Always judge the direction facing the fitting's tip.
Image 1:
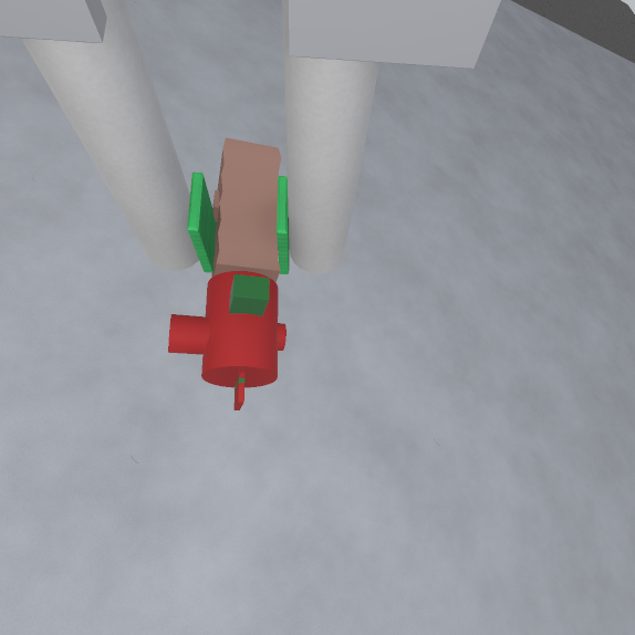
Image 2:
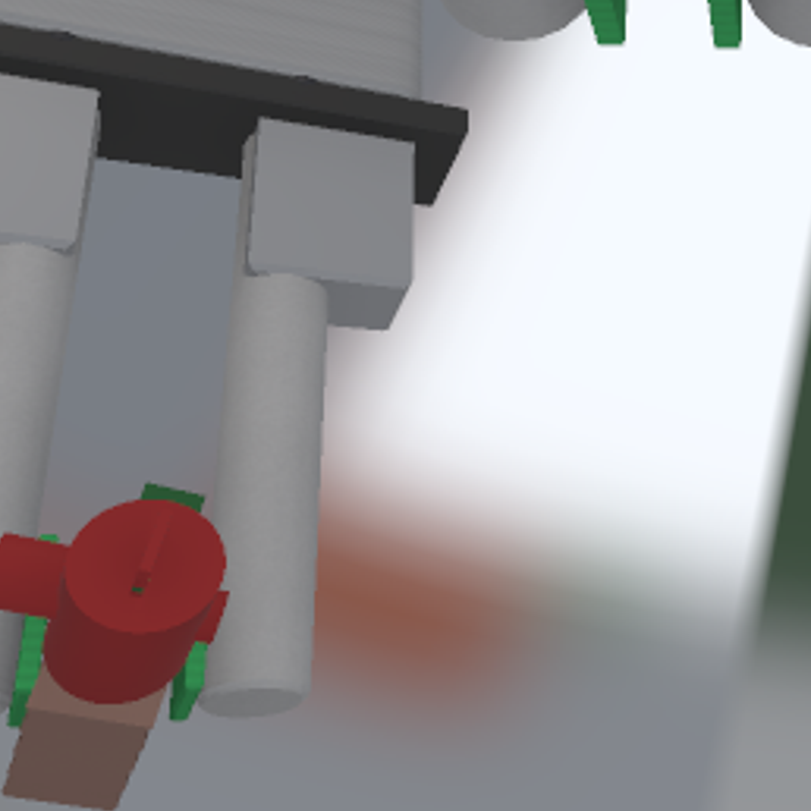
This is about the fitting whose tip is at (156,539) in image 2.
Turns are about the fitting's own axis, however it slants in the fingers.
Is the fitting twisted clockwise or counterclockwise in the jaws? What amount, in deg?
12.5° clockwise
